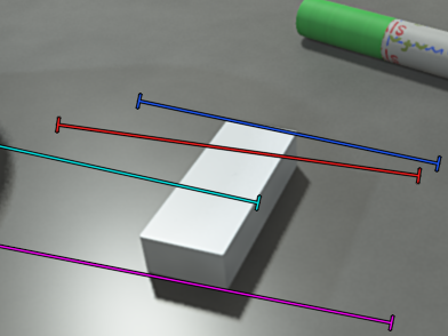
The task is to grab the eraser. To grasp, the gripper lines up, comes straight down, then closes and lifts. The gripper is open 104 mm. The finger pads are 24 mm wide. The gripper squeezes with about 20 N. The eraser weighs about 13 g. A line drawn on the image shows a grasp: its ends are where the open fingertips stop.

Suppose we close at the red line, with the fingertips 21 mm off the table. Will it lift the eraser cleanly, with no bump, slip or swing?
No.
